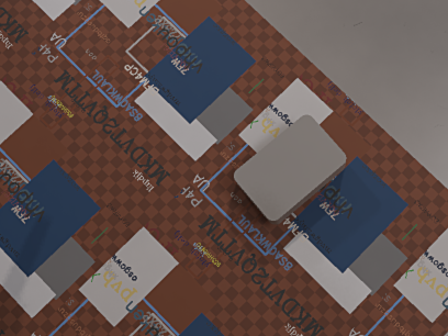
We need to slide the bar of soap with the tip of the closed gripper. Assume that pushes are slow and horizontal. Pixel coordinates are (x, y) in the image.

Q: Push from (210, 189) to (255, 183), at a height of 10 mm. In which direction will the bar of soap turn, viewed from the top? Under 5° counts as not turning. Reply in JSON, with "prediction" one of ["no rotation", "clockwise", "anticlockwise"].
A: {"prediction": "no rotation"}
